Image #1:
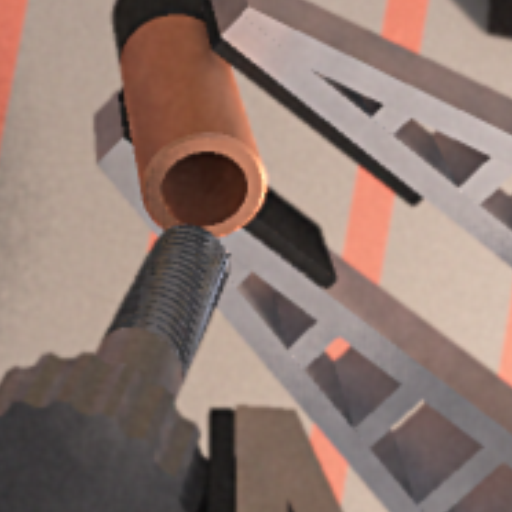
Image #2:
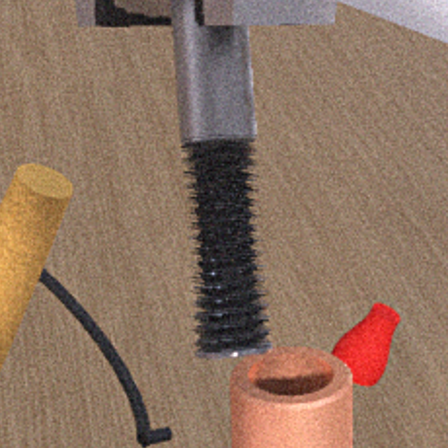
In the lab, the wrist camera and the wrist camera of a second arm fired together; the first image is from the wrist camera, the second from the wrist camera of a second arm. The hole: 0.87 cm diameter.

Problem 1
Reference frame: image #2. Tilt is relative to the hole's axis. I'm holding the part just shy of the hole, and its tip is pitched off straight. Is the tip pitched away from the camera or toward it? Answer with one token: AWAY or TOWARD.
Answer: TOWARD
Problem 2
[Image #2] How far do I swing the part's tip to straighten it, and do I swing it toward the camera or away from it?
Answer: 21.4°, away from the camera
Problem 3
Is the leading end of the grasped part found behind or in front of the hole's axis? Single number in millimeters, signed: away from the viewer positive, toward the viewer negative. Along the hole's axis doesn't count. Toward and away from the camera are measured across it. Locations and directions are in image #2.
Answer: -1.9
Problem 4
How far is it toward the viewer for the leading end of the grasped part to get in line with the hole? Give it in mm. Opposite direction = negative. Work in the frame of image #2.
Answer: -1.9
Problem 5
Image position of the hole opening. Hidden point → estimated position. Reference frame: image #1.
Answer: (204, 189)
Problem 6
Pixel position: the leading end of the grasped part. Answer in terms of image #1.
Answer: (190, 259)
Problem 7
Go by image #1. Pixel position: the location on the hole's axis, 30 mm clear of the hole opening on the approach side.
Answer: (255, 398)
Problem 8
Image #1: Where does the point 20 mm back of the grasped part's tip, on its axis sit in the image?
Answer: (141, 363)
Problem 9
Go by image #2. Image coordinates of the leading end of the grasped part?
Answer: (233, 353)
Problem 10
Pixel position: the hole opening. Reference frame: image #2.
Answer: (291, 373)
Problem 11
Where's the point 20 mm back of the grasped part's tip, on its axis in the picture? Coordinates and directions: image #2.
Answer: (219, 151)
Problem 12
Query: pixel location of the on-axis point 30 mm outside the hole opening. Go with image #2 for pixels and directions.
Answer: (288, 85)
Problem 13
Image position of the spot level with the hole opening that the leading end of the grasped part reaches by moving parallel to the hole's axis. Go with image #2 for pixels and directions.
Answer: (234, 384)
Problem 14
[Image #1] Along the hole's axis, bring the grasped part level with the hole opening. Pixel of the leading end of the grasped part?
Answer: (186, 239)
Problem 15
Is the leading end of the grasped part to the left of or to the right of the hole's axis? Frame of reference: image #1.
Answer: Left
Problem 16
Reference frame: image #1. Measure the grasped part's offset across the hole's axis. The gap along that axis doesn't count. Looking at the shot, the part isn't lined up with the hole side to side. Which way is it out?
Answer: Left
